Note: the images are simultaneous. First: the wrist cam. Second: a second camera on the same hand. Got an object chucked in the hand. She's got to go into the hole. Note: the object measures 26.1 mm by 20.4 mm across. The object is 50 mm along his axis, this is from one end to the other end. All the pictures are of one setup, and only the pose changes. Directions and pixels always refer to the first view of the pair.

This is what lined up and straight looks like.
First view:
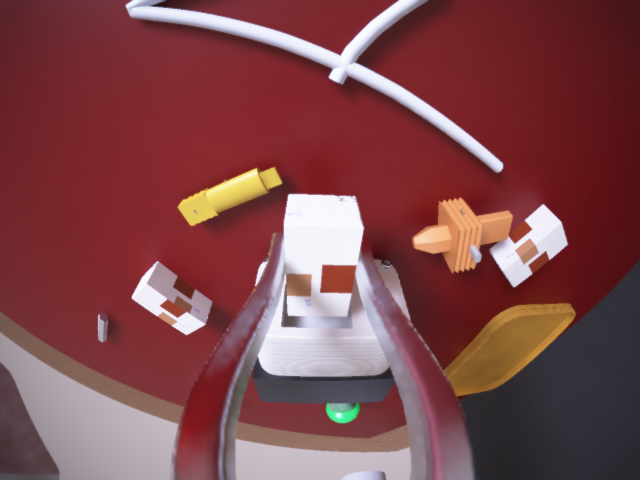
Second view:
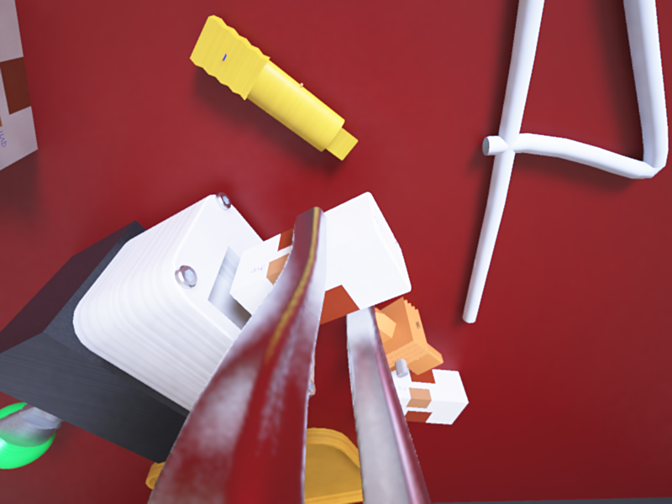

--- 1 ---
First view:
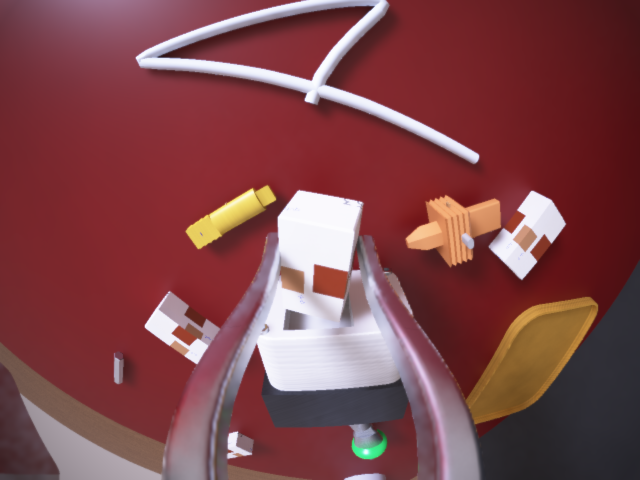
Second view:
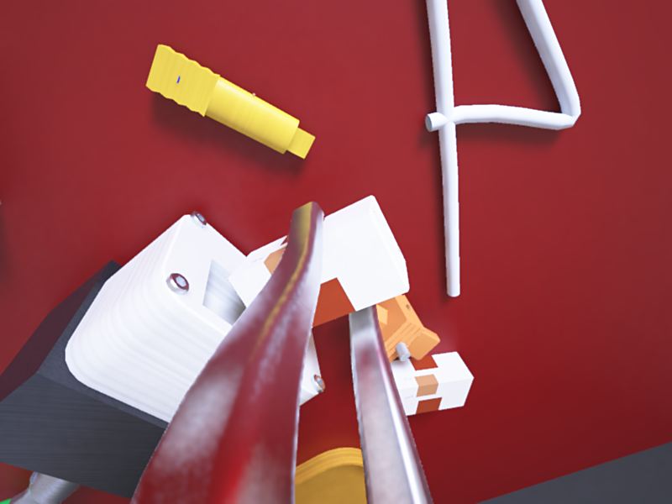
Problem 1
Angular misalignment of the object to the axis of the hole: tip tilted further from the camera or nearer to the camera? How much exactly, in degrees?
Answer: 13 degrees further
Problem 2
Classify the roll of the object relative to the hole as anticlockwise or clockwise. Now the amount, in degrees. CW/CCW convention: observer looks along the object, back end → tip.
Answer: 17 degrees clockwise
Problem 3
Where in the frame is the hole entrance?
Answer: x=318, y=310

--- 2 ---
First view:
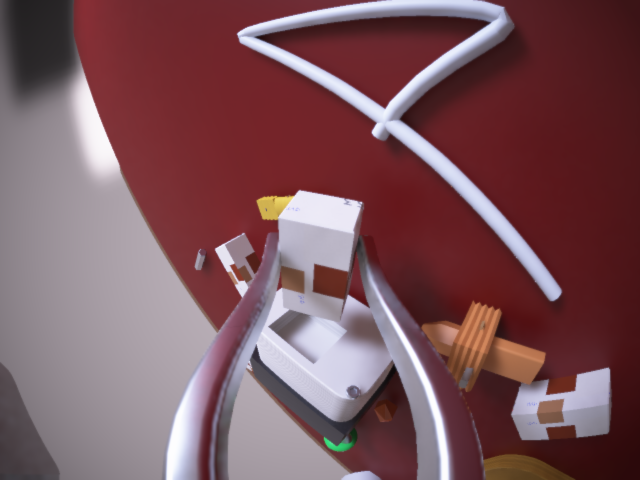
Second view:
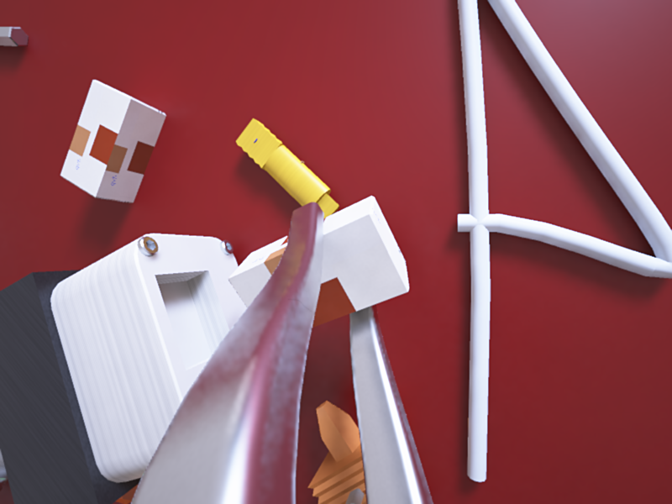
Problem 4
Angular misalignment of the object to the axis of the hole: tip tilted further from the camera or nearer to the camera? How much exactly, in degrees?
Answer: 0 degrees
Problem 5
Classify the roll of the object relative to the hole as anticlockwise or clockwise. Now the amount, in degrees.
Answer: 24 degrees anticlockwise
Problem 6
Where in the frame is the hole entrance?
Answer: x=307, y=329

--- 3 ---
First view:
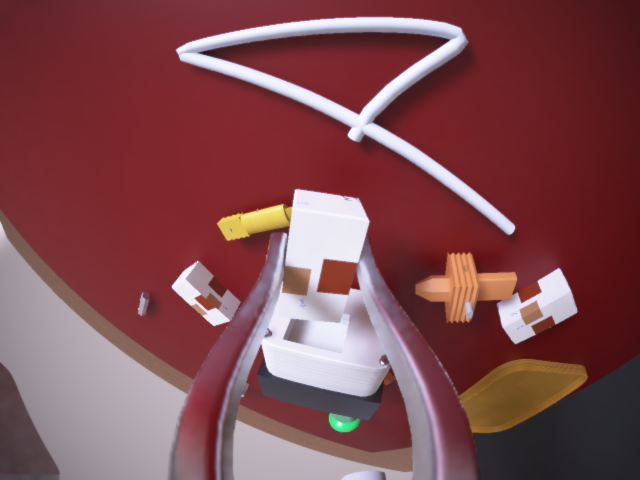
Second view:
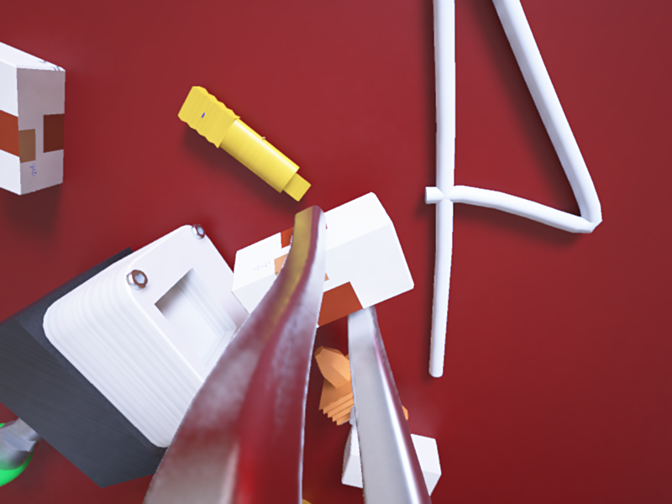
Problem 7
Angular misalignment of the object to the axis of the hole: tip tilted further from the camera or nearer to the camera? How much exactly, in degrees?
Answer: 10 degrees nearer
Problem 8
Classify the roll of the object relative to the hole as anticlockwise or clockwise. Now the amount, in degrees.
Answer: 15 degrees anticlockwise
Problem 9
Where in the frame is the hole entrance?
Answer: x=317, y=327

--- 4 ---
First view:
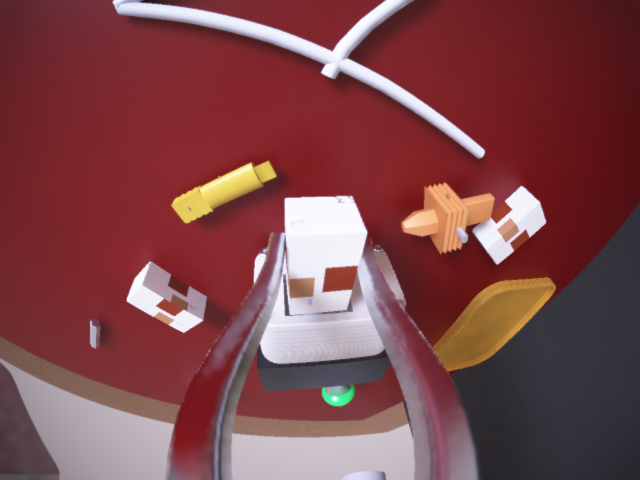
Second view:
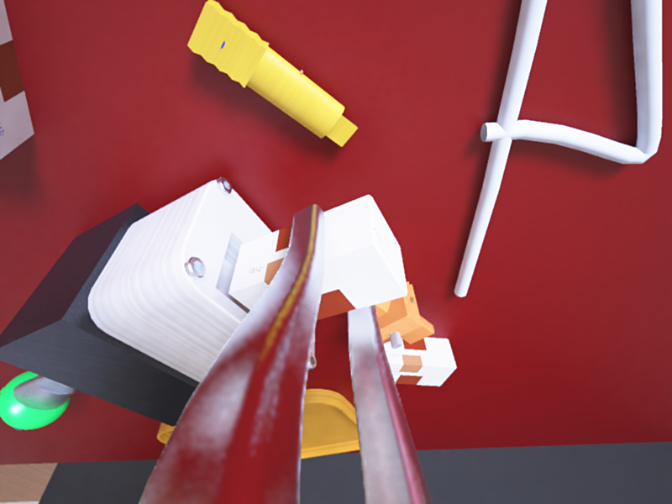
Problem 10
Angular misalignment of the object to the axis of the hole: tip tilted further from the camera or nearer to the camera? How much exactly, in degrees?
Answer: 3 degrees further
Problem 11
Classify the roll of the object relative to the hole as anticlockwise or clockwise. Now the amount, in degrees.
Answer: 2 degrees anticlockwise
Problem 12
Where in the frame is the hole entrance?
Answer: x=316, y=292
